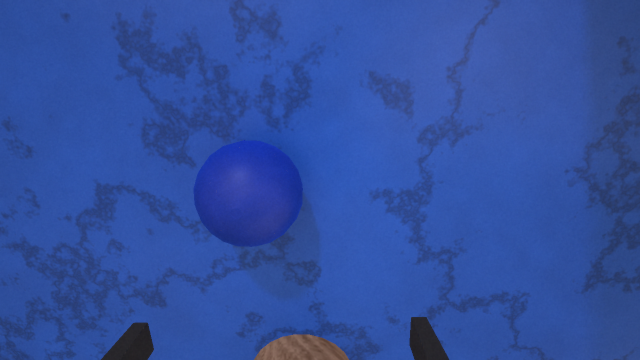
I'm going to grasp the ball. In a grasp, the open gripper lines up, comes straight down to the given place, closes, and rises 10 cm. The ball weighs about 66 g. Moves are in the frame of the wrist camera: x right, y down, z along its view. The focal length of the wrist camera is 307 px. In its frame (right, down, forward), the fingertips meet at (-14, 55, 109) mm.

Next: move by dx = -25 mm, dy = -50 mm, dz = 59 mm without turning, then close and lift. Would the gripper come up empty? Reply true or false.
false

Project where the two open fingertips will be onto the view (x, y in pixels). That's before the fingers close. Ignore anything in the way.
(163, 190) and (331, 185)

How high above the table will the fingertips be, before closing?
35 mm

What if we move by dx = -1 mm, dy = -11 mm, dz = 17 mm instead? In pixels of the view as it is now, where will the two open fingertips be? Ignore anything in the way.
(172, 290) and (396, 285)

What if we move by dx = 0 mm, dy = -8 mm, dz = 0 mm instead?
(150, 314) and (409, 308)
